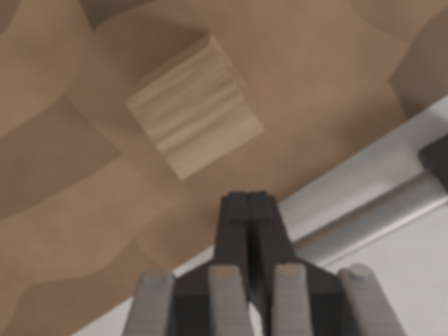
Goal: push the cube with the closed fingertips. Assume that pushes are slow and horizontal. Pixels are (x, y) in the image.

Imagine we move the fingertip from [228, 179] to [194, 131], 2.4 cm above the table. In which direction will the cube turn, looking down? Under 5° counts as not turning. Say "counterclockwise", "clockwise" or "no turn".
clockwise
